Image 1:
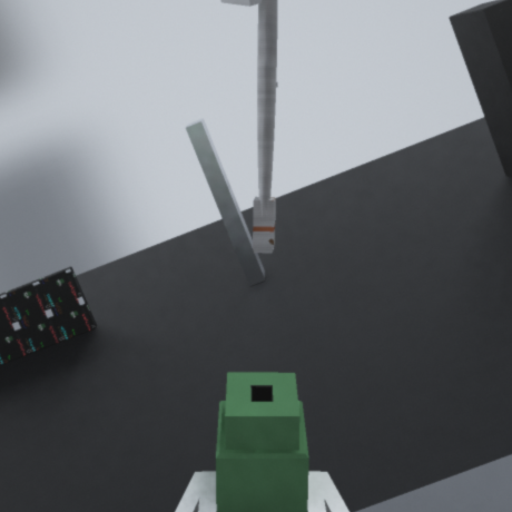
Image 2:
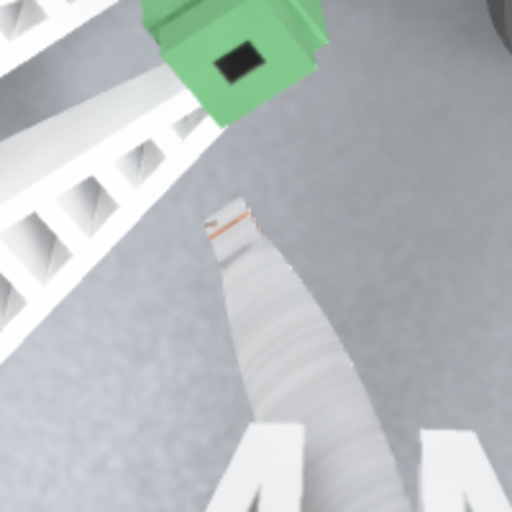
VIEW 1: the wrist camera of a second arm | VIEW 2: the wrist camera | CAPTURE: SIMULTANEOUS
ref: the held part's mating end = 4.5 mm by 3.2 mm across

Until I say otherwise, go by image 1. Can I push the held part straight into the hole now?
No. Swing the held part's back end 11° to the near side, pivoting on its tip. Roll it 4° counterclockwise, as seen from its back end. Shift the held part 3.2 mm to the far side. Then guide it straight in.
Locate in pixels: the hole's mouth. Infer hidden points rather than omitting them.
(261, 393)
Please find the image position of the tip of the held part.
(263, 250)
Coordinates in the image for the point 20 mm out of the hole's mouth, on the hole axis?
(262, 284)
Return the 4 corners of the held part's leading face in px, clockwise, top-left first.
(255, 248), (273, 248), (271, 253), (254, 252)
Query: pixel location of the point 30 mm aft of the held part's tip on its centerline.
(267, 59)
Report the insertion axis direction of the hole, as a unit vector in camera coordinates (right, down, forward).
[0.00, 0.97, 0.24]
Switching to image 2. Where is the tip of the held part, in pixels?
(229, 218)
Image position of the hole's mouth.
(239, 62)
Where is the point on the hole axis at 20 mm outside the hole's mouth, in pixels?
(250, 160)
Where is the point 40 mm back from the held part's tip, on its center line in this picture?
(337, 470)
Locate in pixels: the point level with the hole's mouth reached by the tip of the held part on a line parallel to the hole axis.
(216, 78)
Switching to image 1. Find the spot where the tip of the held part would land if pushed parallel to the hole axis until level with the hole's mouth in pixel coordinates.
(262, 403)
